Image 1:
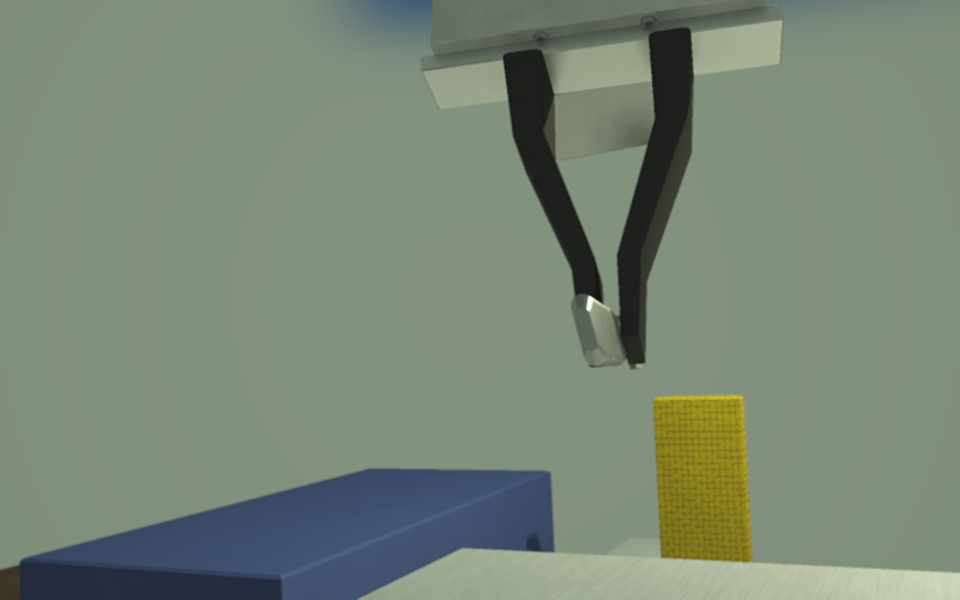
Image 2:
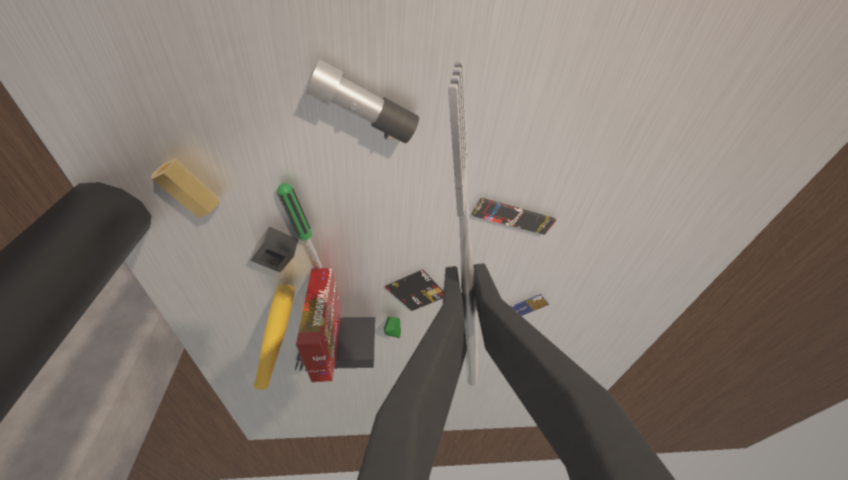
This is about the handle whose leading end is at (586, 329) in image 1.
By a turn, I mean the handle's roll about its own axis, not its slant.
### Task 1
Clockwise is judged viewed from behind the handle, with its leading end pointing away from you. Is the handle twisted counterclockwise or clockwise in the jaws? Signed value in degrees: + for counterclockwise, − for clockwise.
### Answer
-10
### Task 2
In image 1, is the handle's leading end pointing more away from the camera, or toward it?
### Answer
toward
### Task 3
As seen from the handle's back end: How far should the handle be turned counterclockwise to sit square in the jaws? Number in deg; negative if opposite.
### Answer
10
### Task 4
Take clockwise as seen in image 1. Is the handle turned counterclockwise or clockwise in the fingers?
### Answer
counterclockwise
